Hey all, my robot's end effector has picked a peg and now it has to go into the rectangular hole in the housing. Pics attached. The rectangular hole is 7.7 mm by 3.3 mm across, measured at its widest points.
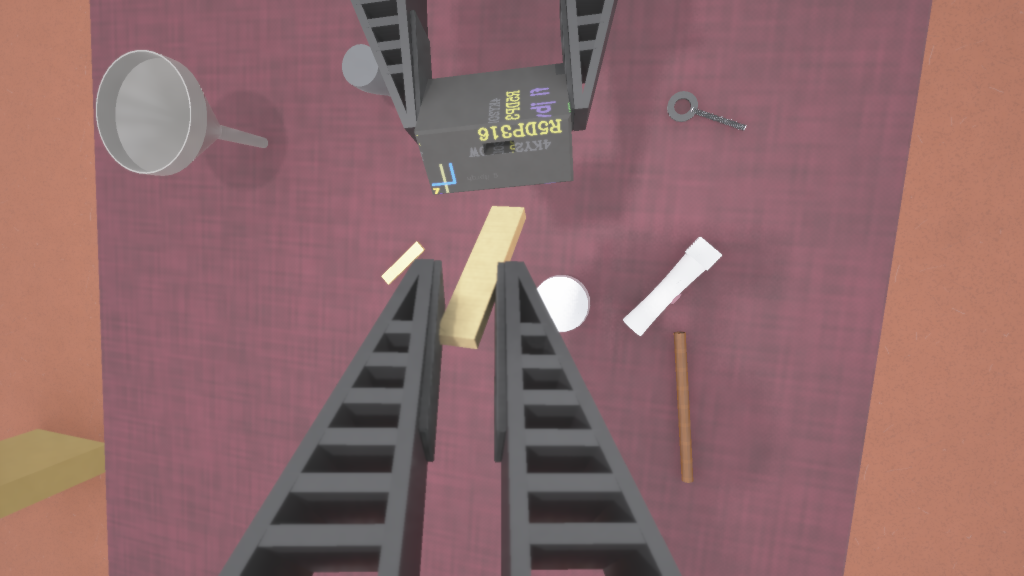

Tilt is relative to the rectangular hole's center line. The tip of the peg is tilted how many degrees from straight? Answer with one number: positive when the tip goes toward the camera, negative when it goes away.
+3°
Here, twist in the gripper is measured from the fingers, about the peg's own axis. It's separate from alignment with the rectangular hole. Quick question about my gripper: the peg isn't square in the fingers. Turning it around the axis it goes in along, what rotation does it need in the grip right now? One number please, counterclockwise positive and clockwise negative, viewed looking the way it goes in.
-13°
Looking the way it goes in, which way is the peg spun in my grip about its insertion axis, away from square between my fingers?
Counterclockwise
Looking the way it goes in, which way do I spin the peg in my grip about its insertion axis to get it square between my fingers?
Clockwise
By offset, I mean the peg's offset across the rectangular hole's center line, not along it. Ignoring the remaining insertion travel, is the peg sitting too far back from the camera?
Yes.
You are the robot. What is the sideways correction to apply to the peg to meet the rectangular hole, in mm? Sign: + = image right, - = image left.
-2.8 mm
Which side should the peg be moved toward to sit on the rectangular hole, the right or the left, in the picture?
left
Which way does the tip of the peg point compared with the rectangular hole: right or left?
Right
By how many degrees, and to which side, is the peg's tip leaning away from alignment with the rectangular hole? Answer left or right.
14 degrees, right
